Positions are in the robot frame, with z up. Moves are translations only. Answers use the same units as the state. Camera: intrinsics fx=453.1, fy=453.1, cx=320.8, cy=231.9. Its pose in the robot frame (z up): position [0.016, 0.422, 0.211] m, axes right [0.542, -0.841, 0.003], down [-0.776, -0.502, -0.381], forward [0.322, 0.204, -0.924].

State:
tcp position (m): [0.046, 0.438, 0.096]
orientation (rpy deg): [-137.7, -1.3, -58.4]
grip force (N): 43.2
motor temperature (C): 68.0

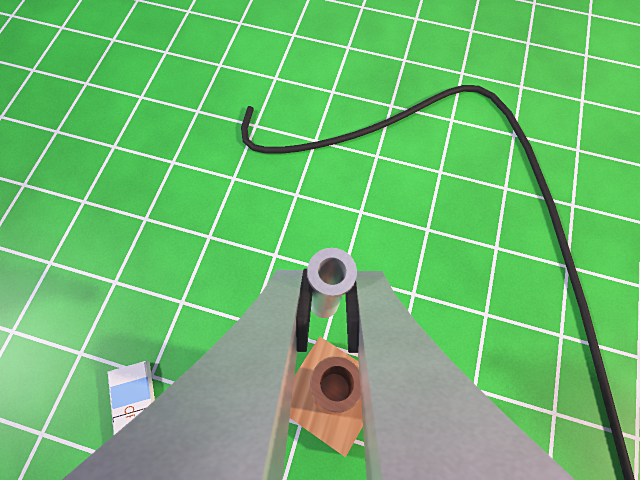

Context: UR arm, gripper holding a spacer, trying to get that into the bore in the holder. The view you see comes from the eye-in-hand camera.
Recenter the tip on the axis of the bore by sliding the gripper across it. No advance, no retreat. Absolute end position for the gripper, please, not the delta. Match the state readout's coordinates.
[0.029, 0.423, 0.096]
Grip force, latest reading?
43.2 N
